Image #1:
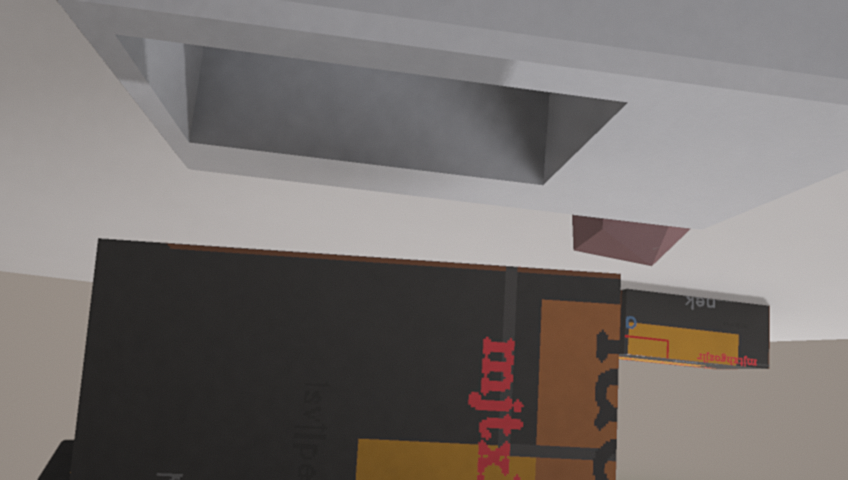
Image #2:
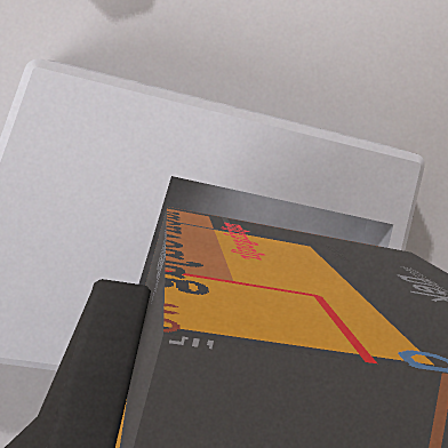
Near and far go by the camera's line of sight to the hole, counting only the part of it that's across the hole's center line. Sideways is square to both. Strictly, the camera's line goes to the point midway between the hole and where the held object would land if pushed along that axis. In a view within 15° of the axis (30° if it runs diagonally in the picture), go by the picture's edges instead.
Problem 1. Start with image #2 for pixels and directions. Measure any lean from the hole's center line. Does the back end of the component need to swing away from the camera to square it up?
Yes

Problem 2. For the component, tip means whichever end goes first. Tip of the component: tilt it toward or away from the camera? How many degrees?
Toward, 3.4°

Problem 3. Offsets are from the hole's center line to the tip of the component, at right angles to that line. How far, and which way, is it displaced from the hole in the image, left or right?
2 mm left
